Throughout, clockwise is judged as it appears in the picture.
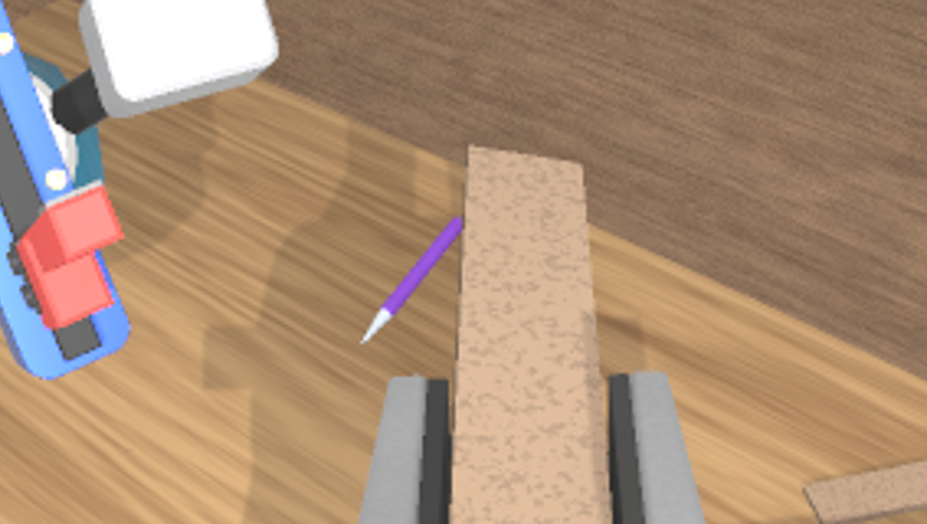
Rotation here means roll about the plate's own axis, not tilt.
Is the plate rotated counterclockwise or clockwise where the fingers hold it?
Clockwise
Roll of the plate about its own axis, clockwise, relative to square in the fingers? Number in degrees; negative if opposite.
+11
